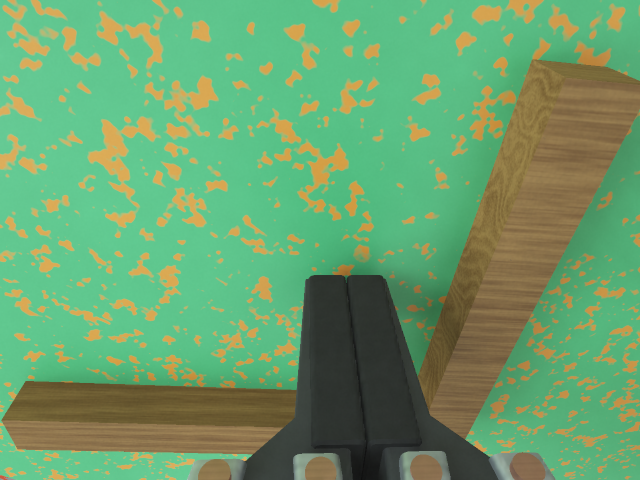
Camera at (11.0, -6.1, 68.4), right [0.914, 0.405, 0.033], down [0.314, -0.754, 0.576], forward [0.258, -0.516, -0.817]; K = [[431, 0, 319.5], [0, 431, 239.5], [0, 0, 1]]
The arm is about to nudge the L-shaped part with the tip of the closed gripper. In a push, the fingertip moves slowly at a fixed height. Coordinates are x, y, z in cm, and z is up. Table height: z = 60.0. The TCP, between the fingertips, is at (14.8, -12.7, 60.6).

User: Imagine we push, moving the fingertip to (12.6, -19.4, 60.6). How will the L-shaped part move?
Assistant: It slides, and turns counterclockwise by about 10° (seen from above).

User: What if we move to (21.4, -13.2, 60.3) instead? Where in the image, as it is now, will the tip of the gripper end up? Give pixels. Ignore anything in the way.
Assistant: (533, 370)

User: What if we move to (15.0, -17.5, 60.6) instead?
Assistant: (281, 415)
